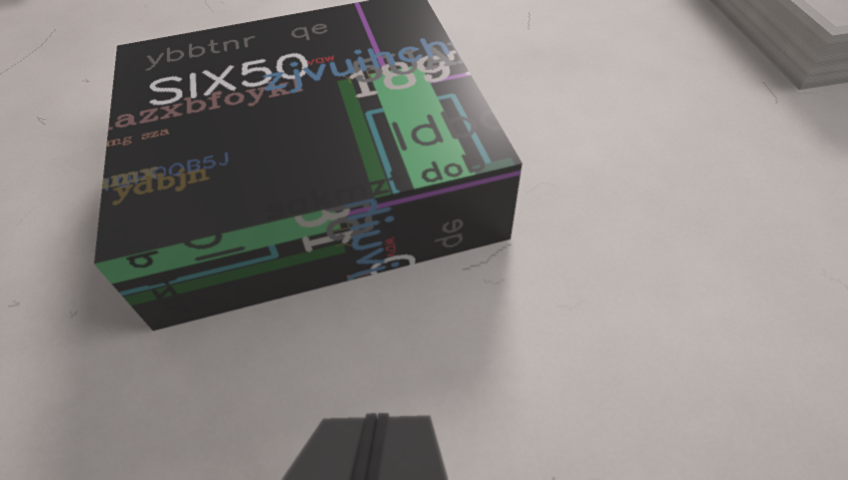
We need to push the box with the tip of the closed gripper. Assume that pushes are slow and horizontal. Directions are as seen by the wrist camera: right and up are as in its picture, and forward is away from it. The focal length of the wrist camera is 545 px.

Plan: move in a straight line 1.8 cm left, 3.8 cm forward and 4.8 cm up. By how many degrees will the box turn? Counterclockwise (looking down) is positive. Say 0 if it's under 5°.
0
